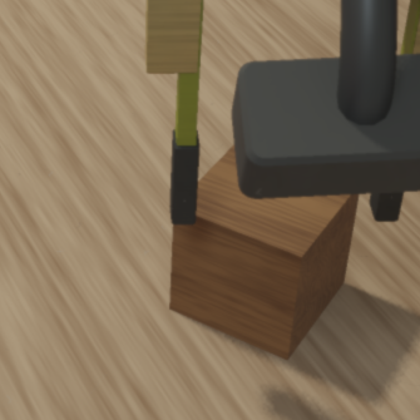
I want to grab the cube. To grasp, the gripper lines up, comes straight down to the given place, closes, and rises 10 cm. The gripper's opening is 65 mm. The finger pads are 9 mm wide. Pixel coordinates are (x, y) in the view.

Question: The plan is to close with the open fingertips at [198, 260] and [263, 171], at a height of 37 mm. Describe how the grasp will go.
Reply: It's held firmly, and lifts cleanly.
